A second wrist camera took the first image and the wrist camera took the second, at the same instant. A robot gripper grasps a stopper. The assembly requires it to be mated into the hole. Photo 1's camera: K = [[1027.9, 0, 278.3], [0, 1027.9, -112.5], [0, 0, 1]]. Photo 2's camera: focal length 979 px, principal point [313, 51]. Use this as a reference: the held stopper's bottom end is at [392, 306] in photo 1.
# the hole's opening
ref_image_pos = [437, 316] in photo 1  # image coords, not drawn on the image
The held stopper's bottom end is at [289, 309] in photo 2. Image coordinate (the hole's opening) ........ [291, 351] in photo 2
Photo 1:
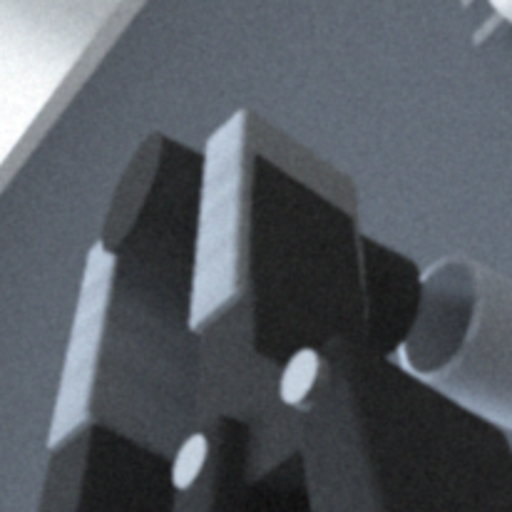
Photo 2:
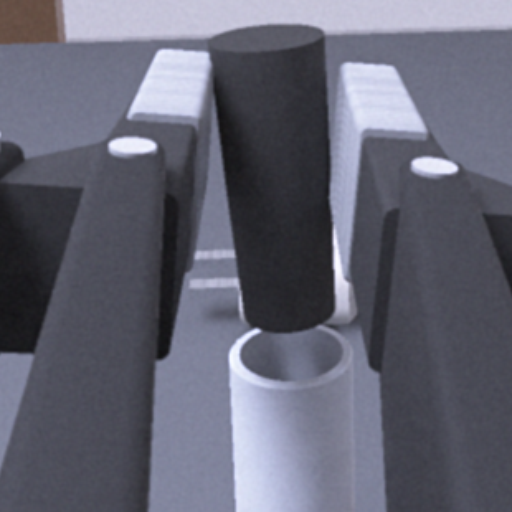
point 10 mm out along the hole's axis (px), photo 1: [385, 290]
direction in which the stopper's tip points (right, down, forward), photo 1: [0.85, 0.47, 0.25]
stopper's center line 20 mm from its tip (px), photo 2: [279, 188]
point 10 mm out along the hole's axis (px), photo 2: [289, 294]
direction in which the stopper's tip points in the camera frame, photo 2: [0.07, 0.97, 0.24]
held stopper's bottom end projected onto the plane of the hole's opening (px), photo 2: [291, 360]
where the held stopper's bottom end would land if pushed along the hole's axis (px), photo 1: [439, 330]

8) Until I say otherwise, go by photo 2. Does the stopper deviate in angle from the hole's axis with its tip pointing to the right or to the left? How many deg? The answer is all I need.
3 deg right

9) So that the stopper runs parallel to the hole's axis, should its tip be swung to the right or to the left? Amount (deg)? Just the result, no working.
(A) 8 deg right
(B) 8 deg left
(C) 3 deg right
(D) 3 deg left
D

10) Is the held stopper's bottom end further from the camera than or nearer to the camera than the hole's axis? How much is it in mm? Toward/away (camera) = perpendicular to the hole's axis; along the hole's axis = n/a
2.4 mm nearer

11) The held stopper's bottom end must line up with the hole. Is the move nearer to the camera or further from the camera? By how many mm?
2.4 mm further

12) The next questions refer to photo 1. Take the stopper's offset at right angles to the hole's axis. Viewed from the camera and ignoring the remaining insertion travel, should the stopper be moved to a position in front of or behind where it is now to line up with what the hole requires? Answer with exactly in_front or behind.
behind

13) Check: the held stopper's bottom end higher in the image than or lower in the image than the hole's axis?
lower

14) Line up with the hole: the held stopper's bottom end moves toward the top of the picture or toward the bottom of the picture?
up
